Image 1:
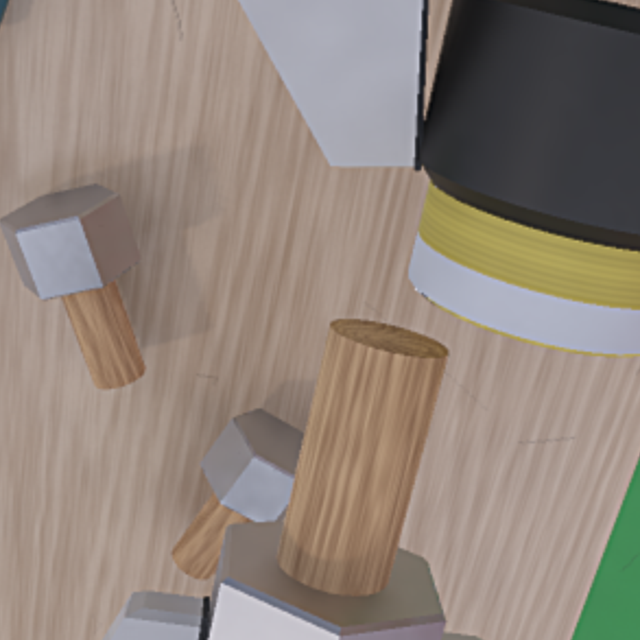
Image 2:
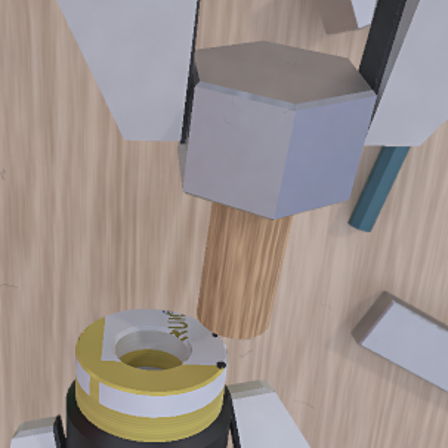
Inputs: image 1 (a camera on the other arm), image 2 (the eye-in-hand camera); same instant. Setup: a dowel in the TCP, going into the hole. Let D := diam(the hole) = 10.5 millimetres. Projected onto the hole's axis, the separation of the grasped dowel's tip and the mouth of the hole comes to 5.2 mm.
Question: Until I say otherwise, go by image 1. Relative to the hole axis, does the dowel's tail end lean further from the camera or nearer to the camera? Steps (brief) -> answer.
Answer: Tip at (389, 337)
20 mm back along its center line: (336, 551)
If it were straight, that would be at (341, 541)
The difference has a component of 11.8 px nearer to the camera
At about 5.68 px/mm, that's 11.8 / 5.68 = 2.1 mm
Its tail end leans asin(2.1 / 20) = 6° that way, so its tip points further from the camera
Answer: nearer
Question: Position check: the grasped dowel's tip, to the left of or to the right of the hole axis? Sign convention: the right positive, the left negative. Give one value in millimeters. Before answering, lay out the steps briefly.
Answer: Tip at (389, 337), hole at (535, 306)
Gap along the axis ≈ 5.2 mm
Pushed straight in, it lands at (403, 279)
Its miss has a component of 134.9 px to the left
Scale that way ≈ 12.19 px/mm
Offset = 134.9 / 12.19 = 11.1 mm
Answer: -11.1
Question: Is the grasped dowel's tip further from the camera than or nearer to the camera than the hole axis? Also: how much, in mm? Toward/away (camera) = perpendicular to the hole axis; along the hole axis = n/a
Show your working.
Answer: Image 1: tip at (389, 337), hole at (535, 306)
Image 2: tip at (233, 315), hole at (151, 346)
Let g be the gap along the axis, d the offset away from image 1's camera, and s the offset to the right in image 1
s ≈ -11.1 mm
In image 1 it looks 5.7 mm out along the axis: 0.97 g - 0.26 d - 0.02 s = 5.7
In image 2 it looks 5.0 mm out along the axis: 0.83 g + 0.53 d - 0.16 s = 5.0
Solving: g = 5.1 mm, d = -1.9 mm
Answer: 1.9 mm nearer
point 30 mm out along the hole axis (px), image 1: (449, 607)
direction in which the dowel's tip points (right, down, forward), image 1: [0.23, -0.93, -0.28]
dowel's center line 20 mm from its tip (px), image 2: (256, 188)
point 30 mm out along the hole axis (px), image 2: (163, 144)
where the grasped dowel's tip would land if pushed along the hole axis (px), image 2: (229, 346)
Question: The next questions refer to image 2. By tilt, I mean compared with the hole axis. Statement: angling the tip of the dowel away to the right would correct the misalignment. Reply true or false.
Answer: true
